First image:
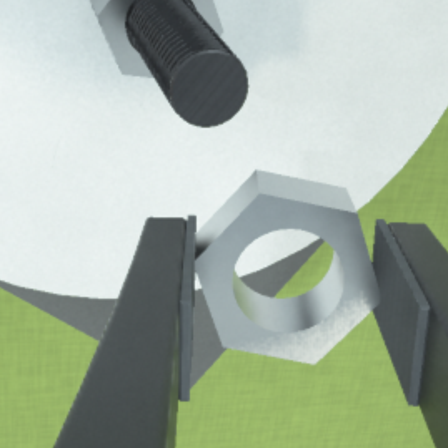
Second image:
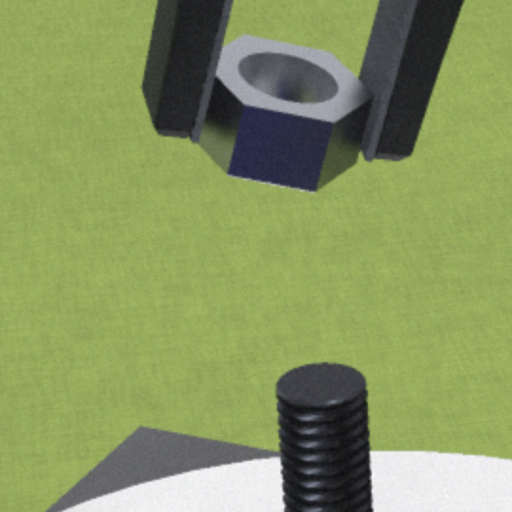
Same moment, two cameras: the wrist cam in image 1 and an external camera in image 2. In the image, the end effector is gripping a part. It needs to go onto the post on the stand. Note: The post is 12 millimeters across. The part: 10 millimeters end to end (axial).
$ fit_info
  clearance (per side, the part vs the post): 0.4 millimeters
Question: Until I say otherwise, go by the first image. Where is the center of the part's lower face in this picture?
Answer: (282,251)
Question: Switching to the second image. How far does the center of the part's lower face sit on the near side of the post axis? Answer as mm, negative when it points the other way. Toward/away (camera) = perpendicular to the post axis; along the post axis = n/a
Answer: -10
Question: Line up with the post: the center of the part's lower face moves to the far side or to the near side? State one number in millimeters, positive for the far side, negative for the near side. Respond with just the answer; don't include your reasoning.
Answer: -10
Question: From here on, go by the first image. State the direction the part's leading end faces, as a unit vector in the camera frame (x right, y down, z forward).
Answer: [0.00, -0.38, 0.93]
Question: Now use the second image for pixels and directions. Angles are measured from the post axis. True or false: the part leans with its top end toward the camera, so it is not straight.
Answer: True
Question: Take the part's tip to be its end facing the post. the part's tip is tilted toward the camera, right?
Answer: no
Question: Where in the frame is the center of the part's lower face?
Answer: (270,148)
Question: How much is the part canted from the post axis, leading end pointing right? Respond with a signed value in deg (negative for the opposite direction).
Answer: -16
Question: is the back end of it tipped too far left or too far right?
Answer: right
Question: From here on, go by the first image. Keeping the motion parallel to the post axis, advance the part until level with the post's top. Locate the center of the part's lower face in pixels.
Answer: (224,160)
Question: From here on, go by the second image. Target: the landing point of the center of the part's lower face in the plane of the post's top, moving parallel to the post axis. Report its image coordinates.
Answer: (283,348)
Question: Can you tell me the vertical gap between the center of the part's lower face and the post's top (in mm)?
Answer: 28
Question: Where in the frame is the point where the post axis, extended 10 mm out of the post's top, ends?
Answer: (316,310)
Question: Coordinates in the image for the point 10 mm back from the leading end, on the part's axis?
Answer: (288,78)
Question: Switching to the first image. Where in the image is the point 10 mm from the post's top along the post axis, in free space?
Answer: (228,115)
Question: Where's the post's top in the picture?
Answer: (210,90)
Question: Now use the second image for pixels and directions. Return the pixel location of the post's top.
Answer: (320,381)
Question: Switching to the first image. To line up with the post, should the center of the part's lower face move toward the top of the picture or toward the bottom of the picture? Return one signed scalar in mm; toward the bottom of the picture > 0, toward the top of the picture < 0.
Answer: -11
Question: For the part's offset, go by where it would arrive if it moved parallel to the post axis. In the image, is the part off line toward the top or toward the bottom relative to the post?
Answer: Toward the bottom
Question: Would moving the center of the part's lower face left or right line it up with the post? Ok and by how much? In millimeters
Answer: 2 mm left
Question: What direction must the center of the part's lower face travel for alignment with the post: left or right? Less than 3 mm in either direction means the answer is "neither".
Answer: neither
